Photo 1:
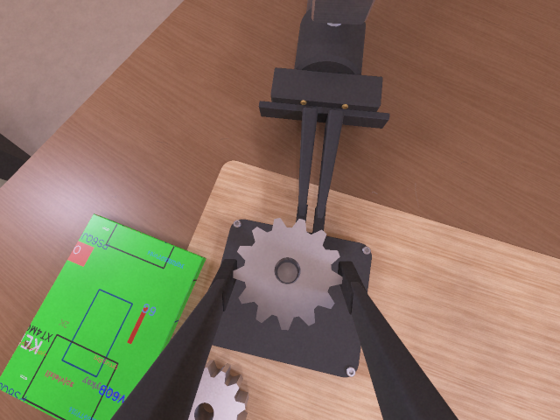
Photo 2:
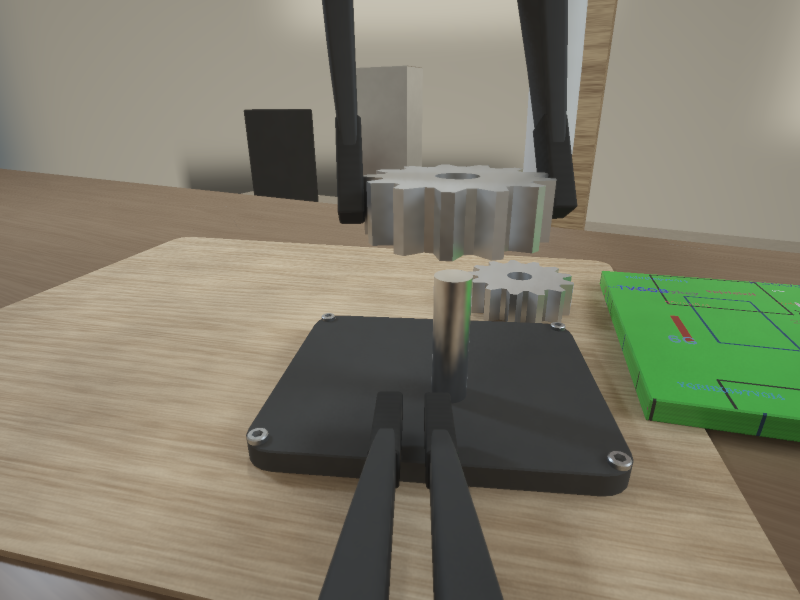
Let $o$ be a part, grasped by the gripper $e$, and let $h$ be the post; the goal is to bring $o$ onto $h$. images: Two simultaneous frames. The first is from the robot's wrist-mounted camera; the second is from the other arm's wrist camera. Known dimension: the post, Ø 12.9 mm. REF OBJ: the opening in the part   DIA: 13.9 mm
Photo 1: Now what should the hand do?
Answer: It's lined up and straight, so guide it straight on.

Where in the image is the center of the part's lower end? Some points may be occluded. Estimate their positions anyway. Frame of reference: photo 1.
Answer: (287, 271)

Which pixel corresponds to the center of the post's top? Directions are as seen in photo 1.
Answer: (287, 272)

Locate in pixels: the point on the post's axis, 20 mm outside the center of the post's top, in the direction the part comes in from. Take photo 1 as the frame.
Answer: (287, 271)

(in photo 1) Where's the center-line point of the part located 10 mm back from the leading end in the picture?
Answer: (287, 271)

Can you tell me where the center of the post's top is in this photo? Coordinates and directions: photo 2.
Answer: (453, 275)

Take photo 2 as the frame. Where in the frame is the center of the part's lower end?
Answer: (455, 233)

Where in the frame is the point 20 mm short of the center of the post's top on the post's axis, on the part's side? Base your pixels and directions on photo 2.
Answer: (455, 215)

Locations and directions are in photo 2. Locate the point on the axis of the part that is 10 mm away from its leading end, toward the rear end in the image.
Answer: (456, 202)

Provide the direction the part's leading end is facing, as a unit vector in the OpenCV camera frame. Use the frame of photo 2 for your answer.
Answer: [0.01, 0.92, 0.38]

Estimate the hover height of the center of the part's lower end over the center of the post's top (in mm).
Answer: 14.3

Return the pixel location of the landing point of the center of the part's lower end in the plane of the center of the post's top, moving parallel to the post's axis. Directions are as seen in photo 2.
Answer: (453, 275)

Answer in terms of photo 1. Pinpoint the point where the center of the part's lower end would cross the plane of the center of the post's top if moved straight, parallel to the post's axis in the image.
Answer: (287, 271)
